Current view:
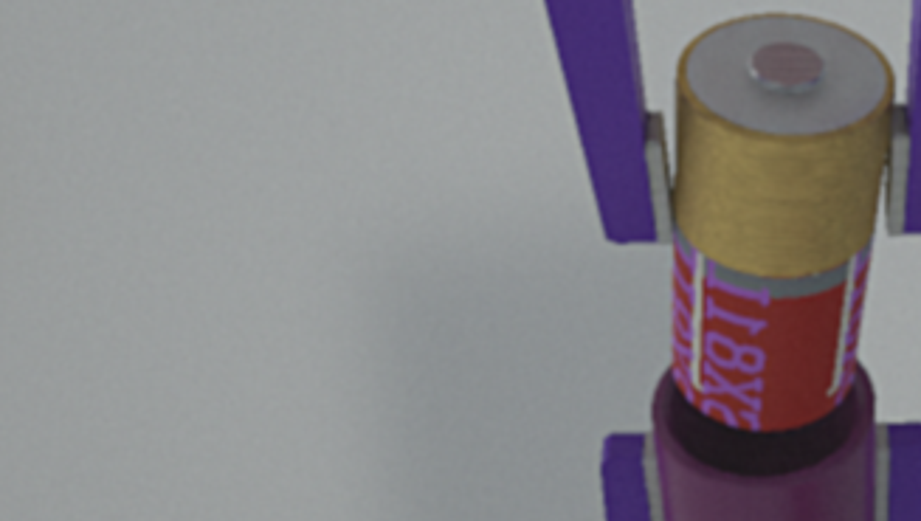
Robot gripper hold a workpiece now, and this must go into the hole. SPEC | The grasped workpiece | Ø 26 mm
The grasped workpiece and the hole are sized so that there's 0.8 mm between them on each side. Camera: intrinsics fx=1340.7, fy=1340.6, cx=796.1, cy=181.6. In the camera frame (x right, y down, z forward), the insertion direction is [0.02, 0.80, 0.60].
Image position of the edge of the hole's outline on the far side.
(760, 334)
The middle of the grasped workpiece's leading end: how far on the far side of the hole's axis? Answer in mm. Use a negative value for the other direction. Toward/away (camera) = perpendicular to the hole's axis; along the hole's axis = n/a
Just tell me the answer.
+0.5
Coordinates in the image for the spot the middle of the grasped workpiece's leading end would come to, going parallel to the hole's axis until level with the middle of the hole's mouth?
(765, 397)
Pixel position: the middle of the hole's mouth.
(763, 399)
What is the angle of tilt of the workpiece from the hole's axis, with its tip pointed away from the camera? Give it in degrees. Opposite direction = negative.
+3.9
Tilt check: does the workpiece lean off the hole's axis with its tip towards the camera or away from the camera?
away
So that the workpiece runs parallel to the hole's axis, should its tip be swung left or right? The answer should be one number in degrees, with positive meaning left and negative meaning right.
-5.2
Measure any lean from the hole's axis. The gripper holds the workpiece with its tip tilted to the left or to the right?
The tip is tilted to the left.
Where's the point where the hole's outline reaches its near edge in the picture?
(767, 472)
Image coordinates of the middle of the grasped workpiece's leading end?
(763, 359)
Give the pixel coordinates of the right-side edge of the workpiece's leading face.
(854, 359)
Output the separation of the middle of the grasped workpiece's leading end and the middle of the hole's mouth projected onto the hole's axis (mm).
7.5 mm
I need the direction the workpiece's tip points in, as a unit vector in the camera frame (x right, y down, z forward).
[-0.07, 0.76, 0.65]
